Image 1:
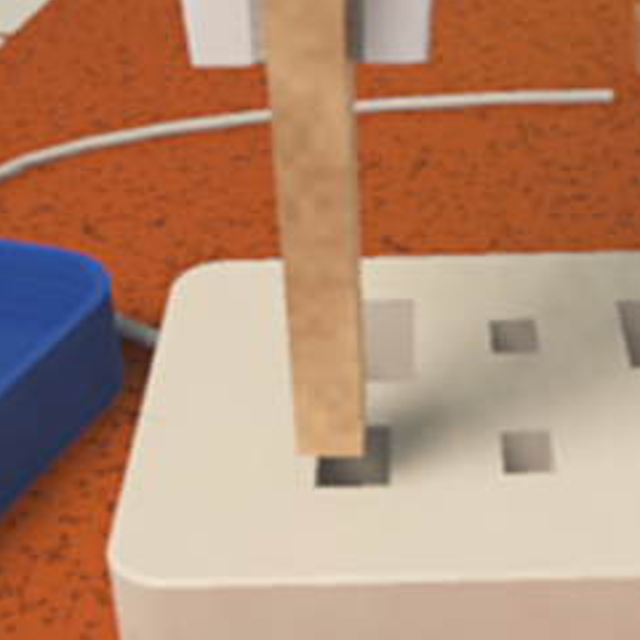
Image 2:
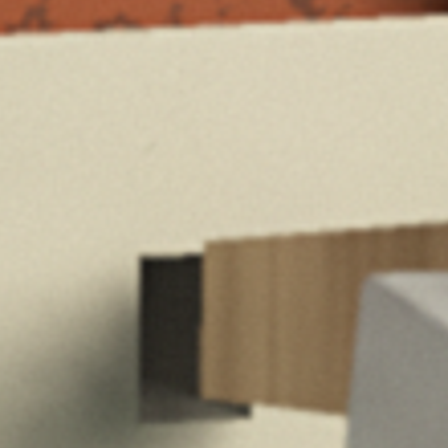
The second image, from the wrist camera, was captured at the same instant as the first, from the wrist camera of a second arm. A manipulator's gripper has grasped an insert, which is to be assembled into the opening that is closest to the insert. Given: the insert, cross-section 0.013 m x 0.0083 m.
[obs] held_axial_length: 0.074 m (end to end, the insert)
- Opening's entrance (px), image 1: (353, 456)
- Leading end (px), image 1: (332, 424)
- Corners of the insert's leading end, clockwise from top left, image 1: (303, 394), (366, 394), (362, 456), (296, 456)
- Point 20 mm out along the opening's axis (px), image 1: (346, 324)
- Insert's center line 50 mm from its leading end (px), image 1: (311, 68)
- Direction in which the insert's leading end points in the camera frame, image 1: [0.02, 0.79, 0.62]
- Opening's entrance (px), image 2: (196, 338)
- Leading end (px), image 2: (253, 318)
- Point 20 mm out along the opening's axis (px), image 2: (287, 367)
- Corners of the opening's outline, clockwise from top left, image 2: (138, 255), (255, 250), (252, 419), (137, 424)
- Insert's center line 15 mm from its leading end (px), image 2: (326, 320)
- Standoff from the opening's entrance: 6.5 mm
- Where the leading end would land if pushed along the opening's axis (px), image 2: (224, 310)
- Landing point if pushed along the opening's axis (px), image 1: (334, 465)
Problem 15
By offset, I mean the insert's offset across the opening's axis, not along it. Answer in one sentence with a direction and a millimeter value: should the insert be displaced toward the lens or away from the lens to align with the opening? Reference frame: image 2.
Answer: It should be displaced 1.6 mm toward the lens.
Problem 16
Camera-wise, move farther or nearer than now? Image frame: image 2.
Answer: Nearer
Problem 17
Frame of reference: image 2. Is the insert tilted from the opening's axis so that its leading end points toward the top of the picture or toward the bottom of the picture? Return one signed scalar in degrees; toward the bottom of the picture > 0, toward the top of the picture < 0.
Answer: 5
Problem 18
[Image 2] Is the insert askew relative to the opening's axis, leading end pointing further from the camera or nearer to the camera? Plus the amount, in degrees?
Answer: Further, 2°
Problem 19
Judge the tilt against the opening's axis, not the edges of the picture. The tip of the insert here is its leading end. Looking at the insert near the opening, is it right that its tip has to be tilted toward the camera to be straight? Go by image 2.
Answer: Yes
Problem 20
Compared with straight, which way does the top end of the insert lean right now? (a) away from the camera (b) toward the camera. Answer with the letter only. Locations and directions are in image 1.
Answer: b
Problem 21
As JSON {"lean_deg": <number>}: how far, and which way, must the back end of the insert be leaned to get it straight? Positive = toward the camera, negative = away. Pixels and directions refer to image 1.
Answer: {"lean_deg": -5}
